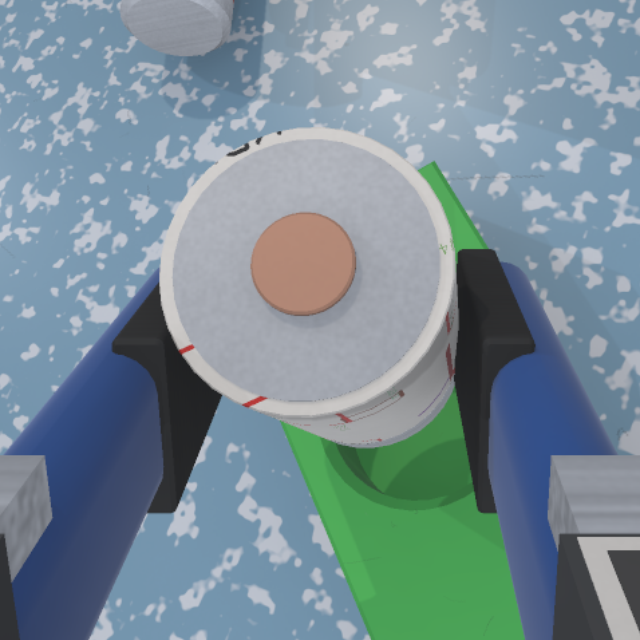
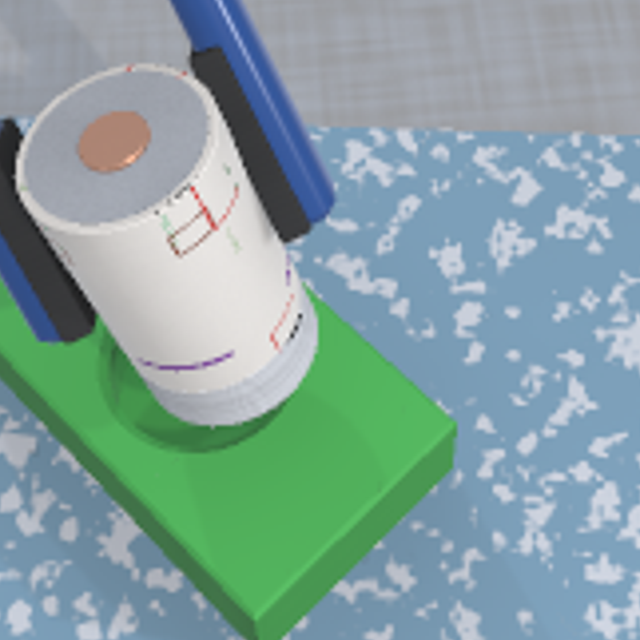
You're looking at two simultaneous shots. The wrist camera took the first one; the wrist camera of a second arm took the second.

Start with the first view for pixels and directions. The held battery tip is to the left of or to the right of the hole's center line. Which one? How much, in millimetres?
5.7 mm left
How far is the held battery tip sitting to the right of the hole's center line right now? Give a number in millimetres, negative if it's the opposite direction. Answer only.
-5.7
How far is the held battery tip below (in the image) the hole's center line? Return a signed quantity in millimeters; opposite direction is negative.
-6.1
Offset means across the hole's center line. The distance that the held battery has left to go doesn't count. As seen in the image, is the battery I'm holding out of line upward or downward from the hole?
upward
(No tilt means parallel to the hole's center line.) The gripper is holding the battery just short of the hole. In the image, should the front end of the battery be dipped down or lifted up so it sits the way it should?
down
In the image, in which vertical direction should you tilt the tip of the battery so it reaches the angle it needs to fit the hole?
Down
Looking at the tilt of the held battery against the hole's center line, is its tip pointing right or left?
left
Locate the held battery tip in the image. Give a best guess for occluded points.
x=366, y=352
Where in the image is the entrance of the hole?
x=416, y=401
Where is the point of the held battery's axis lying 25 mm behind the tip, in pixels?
x=348, y=326
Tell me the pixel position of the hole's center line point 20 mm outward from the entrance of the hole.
x=386, y=371
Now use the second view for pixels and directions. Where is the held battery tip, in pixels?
x=232, y=345
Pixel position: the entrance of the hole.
x=199, y=357
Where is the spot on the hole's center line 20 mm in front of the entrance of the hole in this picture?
x=189, y=308
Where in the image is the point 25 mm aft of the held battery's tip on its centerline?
x=189, y=271
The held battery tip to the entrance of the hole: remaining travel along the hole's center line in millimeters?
12.6 mm
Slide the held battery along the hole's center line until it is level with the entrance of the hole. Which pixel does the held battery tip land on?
x=237, y=375
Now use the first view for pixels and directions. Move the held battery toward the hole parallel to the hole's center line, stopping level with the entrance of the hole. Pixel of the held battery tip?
x=386, y=372
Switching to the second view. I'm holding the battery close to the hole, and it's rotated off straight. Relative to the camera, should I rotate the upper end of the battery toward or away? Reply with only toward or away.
toward
